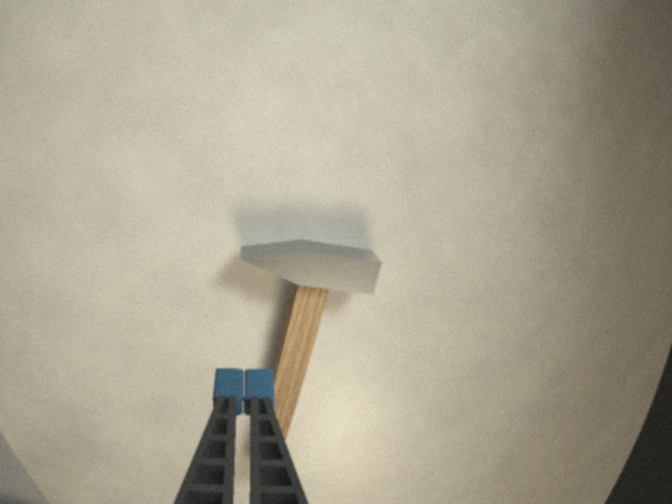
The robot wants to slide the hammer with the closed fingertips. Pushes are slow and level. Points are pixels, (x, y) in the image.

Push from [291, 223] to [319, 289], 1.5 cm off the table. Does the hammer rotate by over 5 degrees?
No.
